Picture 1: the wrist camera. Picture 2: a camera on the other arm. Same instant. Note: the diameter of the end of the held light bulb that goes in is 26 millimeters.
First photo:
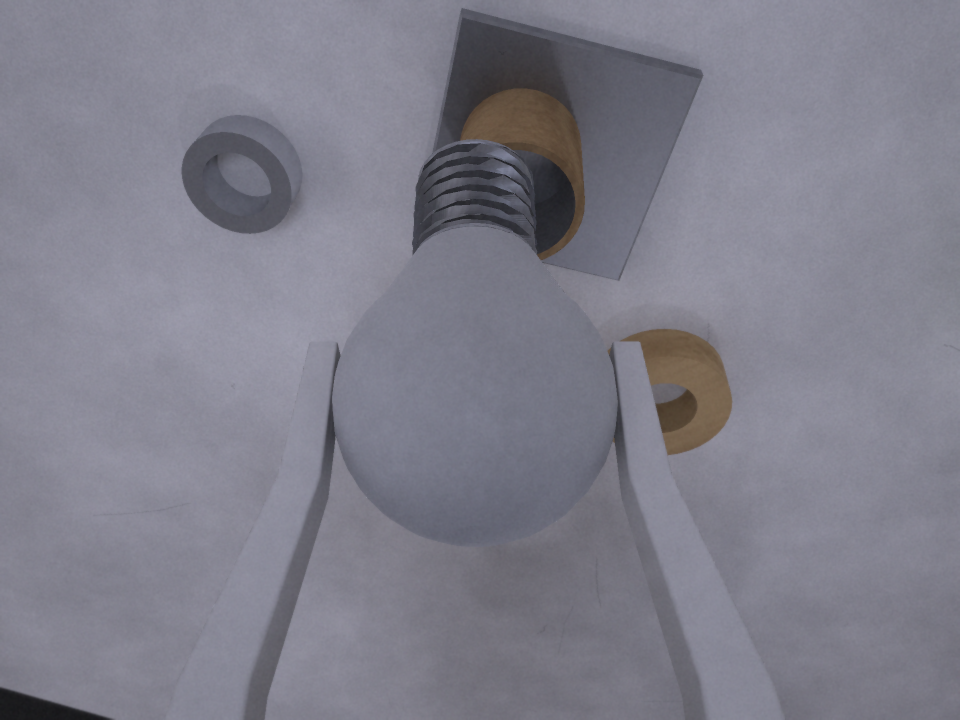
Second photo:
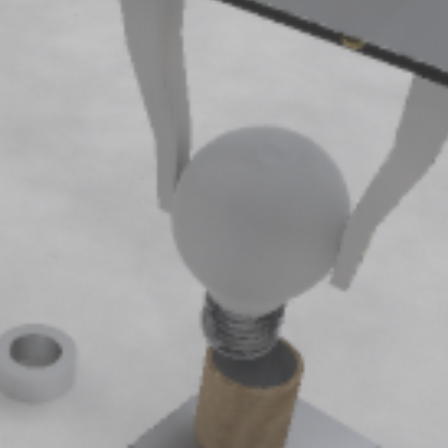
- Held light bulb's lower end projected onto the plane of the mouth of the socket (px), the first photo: [476, 175]
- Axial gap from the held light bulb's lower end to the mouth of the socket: 3.6 mm
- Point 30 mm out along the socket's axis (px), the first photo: [509, 278]
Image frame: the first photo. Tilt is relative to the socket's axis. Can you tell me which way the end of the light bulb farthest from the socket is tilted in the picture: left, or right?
Right
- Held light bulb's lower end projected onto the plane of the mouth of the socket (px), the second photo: [238, 336]
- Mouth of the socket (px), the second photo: [255, 359]
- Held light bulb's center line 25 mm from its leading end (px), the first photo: [474, 268]
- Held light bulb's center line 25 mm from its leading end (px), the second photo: [248, 282]
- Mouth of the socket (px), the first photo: [515, 206]
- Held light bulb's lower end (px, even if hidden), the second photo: [240, 328]
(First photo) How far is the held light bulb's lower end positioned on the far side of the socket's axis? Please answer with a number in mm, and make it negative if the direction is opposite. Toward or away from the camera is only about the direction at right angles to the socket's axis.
-6.3
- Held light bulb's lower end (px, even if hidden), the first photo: [474, 182]
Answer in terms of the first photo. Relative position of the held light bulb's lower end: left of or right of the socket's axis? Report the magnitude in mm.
9.7 mm left
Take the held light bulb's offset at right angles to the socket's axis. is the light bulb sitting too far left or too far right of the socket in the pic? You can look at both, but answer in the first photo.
too far left
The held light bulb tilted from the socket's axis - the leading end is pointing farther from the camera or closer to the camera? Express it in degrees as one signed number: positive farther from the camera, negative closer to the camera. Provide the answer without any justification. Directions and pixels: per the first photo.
-16
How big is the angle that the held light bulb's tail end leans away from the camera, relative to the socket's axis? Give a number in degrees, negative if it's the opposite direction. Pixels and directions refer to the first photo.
16
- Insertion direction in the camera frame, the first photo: [0.08, -0.62, 0.78]
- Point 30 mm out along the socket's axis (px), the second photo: [270, 284]
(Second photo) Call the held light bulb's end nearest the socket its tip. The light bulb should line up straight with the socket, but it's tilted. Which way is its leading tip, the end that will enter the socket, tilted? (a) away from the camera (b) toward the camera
a
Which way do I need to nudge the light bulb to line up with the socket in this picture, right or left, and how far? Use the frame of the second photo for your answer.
Right, 6.6 mm
